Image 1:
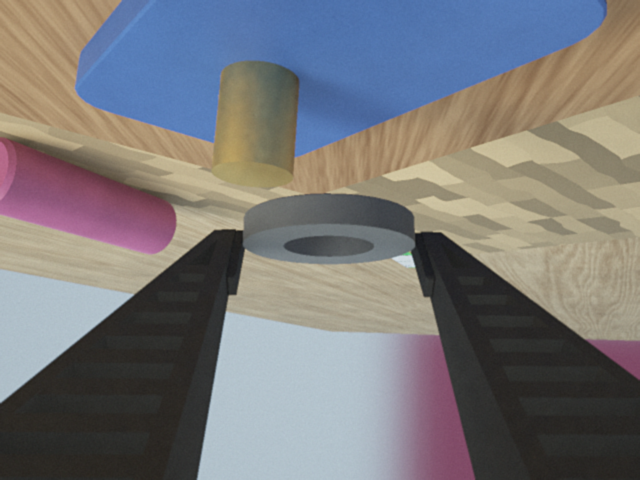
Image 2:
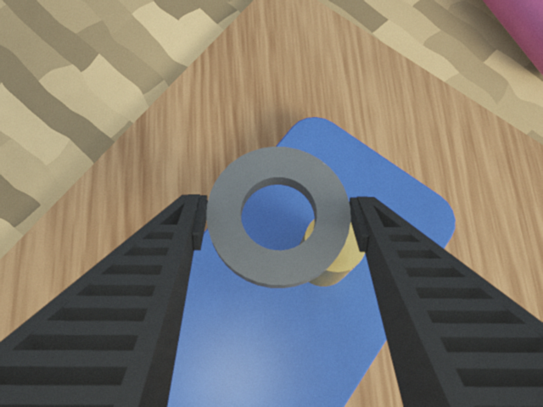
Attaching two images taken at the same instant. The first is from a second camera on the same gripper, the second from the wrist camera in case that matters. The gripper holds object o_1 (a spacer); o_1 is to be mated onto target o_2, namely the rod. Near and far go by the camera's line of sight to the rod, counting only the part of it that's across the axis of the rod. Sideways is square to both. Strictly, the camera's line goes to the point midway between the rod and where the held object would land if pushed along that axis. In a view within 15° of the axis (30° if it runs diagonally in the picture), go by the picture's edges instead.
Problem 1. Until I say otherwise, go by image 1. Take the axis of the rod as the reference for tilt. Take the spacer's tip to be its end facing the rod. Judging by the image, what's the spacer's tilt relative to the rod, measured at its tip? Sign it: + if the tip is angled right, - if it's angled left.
-3°
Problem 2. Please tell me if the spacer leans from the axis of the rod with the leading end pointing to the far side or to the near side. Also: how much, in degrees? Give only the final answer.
2° to the far side
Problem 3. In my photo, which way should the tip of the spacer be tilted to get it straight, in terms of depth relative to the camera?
Toward the camera
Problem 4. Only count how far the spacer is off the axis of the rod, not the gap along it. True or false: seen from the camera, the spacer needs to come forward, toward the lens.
True
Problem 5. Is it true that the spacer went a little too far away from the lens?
Yes
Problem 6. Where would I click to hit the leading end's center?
(328, 219)
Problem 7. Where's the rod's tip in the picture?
(252, 175)
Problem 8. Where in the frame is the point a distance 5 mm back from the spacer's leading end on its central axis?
(328, 239)
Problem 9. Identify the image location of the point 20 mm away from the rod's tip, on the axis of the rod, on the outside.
(245, 258)
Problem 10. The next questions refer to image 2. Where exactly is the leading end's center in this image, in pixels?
(277, 219)
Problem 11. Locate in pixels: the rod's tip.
(335, 241)
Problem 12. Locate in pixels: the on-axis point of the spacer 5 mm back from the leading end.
(278, 214)
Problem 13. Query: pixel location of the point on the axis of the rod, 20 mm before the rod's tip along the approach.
(349, 221)
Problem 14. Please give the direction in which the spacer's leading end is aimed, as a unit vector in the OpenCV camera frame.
[-0.03, 0.30, 0.95]
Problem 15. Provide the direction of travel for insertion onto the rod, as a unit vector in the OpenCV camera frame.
[-0.08, 0.33, 0.94]
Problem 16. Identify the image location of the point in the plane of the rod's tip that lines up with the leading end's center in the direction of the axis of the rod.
(275, 227)
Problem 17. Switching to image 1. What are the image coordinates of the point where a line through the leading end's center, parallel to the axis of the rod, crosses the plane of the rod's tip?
(330, 184)
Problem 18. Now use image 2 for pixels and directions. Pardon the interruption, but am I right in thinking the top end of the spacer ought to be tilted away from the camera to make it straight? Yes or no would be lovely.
Yes
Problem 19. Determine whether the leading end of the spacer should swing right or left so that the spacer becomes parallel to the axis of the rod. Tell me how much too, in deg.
2° left
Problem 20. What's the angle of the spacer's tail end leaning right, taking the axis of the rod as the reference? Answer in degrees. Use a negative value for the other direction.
-2
